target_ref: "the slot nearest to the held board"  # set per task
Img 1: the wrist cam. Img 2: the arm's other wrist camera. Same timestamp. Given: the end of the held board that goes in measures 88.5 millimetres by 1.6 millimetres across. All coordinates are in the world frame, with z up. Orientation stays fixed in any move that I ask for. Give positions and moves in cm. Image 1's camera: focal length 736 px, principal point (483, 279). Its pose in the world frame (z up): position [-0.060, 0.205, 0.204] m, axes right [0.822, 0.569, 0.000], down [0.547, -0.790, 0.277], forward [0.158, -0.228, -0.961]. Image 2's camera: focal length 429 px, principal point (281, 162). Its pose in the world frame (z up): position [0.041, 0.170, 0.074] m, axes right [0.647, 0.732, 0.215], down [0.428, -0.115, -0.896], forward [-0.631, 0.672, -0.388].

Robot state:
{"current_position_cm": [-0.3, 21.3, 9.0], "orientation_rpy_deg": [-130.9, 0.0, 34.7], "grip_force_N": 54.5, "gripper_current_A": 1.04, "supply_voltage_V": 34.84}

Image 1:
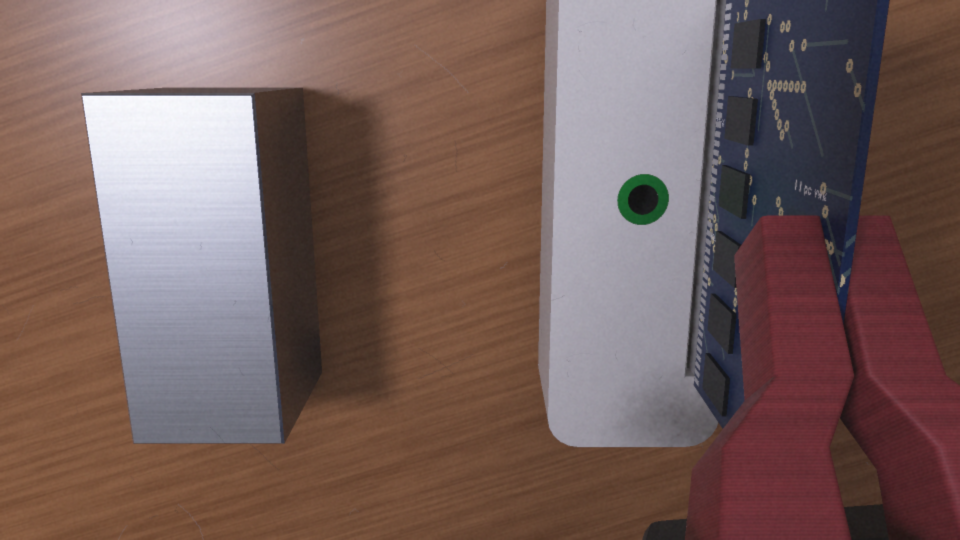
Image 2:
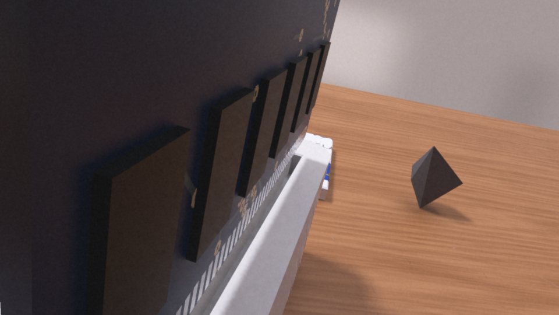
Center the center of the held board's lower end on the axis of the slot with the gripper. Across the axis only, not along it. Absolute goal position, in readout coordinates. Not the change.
[-0.3, 21.3, 9.0]

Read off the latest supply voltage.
34.84 V
